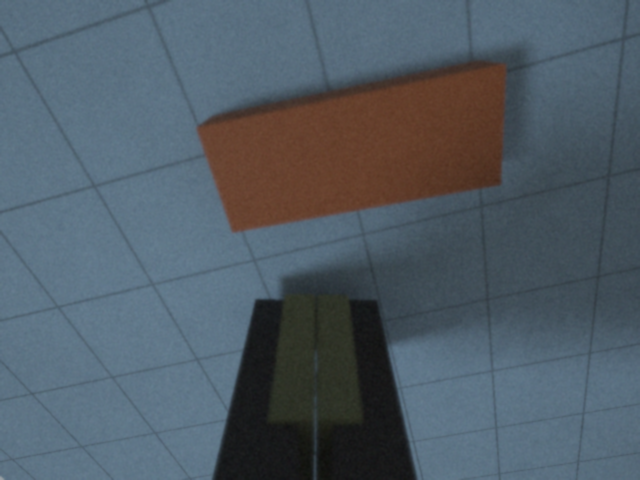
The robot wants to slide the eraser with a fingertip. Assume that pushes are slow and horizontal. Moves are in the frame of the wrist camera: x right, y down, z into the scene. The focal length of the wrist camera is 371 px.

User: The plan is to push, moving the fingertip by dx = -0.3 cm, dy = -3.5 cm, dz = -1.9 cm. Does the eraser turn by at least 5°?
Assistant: Yes.

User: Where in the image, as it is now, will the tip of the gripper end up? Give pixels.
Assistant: (300, 175)

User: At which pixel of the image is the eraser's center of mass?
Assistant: (351, 149)

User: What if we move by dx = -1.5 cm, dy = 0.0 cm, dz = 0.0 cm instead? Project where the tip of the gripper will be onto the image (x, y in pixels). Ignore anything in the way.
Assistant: (254, 335)

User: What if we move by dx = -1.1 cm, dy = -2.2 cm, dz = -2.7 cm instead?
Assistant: (251, 243)

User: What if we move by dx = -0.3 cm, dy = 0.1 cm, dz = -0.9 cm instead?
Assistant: (300, 349)
